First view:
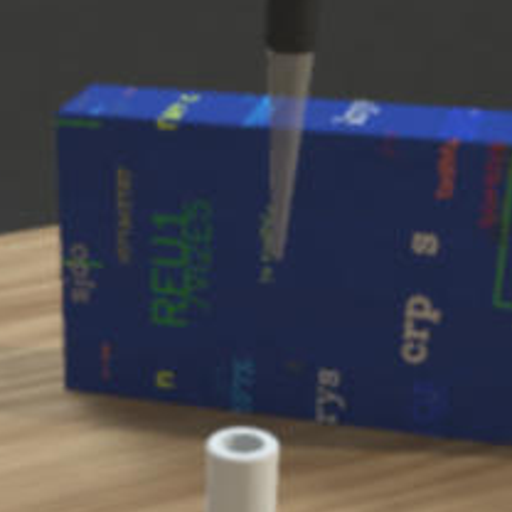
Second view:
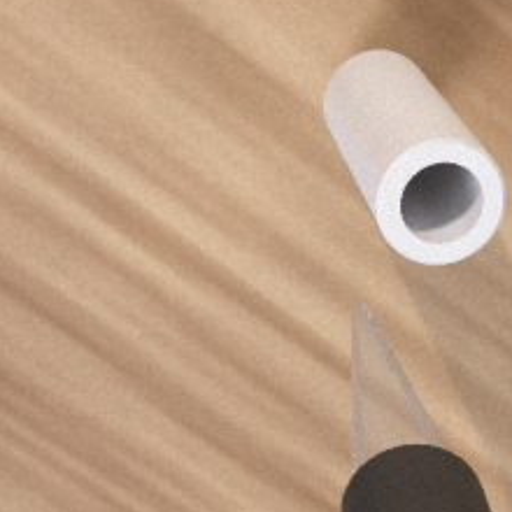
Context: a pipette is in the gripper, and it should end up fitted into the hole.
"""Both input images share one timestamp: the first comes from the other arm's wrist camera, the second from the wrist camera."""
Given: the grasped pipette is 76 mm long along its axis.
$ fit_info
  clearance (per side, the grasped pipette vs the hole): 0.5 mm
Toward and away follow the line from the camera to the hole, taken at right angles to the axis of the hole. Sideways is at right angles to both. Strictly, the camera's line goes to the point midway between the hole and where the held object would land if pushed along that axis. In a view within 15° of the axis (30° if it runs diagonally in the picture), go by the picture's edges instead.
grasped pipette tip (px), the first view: [276, 258]
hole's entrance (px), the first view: [242, 443]
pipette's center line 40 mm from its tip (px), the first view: [293, 17]
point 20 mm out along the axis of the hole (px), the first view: [246, 338]
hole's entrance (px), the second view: [441, 203]
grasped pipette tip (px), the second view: [359, 311]
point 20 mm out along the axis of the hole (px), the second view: [485, 269]
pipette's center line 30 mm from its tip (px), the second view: [402, 469]
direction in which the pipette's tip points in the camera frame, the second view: [0.02, -0.41, 0.91]
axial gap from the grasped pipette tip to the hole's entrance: 30.4 mm
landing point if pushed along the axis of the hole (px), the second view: [315, 203]
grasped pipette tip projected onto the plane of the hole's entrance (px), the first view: [269, 416]

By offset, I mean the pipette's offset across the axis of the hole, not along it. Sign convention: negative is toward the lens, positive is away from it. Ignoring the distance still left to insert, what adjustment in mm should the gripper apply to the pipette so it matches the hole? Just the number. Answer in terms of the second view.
6.1

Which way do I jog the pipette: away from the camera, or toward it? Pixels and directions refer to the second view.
away

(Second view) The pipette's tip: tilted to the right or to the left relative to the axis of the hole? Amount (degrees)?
right, 2 degrees

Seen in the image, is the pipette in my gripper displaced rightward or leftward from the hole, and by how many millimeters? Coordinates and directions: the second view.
Leftward, 10.6 mm

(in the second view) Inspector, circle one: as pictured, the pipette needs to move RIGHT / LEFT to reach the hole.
Right

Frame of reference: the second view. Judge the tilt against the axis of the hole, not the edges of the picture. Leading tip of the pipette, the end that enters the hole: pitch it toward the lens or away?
Toward the lens

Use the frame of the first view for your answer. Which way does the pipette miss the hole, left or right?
right

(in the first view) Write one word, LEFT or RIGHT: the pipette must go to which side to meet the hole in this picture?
LEFT
